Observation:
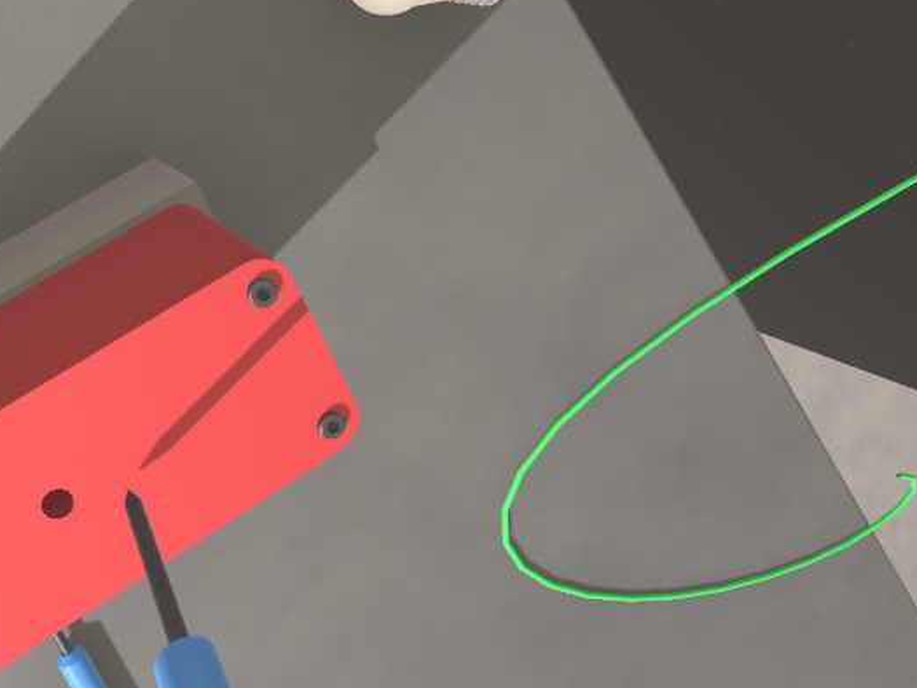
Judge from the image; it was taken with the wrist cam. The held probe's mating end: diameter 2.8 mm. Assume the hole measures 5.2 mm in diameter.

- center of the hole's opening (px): (57, 504)
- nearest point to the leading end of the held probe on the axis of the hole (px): (59, 510)
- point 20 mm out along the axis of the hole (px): (76, 567)
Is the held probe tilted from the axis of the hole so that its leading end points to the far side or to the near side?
near side
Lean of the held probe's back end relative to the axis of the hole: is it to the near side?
no
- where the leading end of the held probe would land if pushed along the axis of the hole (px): (125, 484)
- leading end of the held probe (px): (128, 490)
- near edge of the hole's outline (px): (52, 490)
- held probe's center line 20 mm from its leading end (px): (153, 564)
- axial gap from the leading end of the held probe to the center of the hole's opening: 0.002 m
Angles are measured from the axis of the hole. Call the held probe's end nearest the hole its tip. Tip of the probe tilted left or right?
Right
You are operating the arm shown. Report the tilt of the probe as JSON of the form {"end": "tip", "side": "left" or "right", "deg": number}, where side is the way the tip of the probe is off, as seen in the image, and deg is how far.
{"end": "tip", "side": "right", "deg": 3}
